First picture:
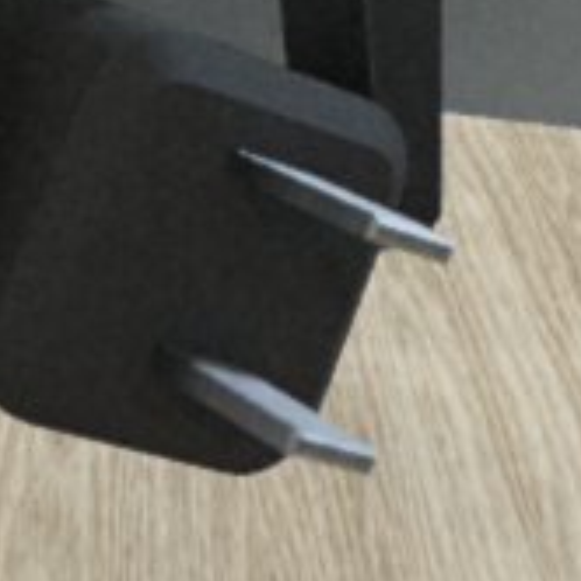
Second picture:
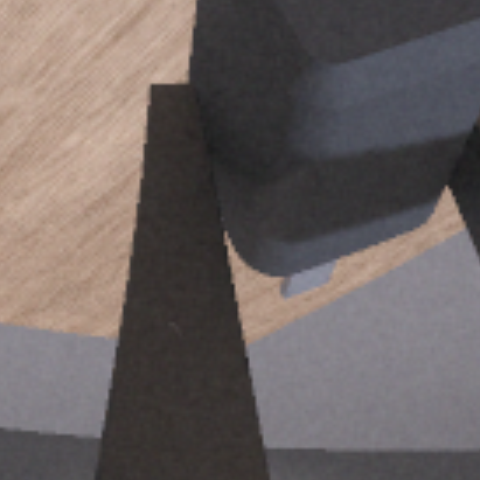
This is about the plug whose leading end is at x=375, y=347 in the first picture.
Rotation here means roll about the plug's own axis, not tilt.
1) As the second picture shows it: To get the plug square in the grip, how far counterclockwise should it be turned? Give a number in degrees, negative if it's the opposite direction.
-19
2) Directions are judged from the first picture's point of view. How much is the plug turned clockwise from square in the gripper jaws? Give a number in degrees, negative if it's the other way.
19
